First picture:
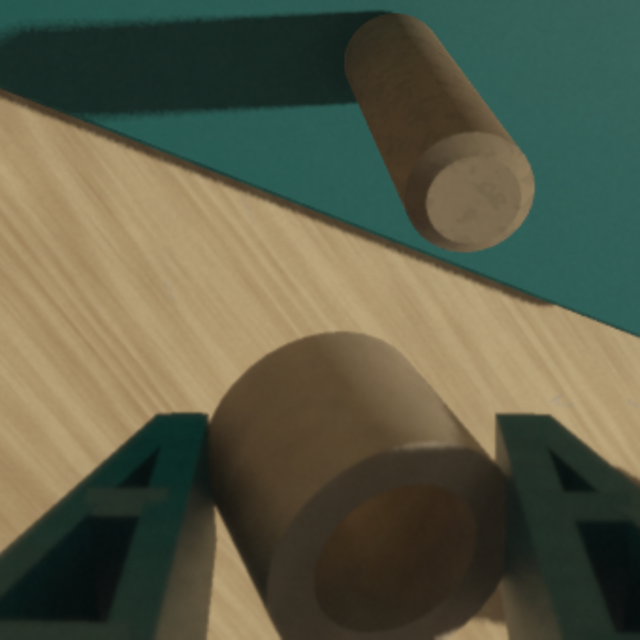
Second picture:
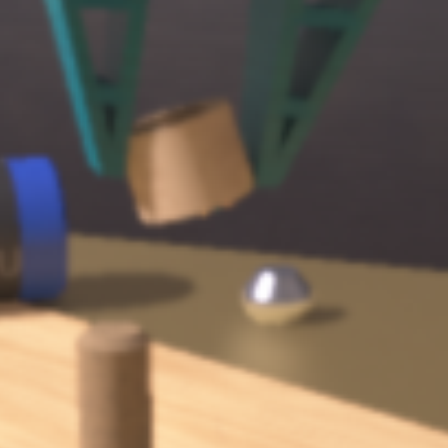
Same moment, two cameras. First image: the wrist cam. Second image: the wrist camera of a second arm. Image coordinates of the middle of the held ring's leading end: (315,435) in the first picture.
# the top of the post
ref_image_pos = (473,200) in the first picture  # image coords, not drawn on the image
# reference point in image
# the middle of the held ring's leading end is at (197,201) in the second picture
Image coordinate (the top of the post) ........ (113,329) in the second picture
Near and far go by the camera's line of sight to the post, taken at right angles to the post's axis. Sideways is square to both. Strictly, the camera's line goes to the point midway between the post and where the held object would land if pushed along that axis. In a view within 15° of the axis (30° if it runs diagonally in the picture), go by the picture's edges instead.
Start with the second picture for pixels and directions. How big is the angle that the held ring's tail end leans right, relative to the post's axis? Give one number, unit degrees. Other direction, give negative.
-16

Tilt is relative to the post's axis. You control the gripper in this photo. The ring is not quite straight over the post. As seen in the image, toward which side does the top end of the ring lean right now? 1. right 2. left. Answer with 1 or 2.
2

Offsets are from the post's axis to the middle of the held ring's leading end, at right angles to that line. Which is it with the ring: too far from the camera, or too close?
Too far from the camera, 17.3 mm.

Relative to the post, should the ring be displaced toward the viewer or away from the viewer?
Toward the viewer

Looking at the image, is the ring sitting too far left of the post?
No

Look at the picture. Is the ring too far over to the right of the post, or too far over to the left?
right
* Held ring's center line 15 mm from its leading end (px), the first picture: (383,539)
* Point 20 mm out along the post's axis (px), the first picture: (525,289)
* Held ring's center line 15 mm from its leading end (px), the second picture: (175,130)
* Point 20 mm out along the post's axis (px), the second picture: (109,225)
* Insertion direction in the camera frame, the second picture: [0.04, 0.98, 0.19]
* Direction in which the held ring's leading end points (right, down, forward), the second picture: [0.32, 0.93, 0.16]
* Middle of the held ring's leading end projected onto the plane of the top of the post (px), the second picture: (199,303)
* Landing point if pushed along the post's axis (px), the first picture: (293,325)

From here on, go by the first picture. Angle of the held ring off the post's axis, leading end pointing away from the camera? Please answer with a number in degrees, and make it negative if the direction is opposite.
-7

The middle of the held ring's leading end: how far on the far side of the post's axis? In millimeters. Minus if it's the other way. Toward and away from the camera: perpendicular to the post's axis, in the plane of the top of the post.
7.2

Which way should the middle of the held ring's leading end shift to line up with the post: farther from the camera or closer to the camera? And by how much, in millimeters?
Closer, 7.2 mm

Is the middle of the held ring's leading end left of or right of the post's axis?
Left

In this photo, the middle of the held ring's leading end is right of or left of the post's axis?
Left
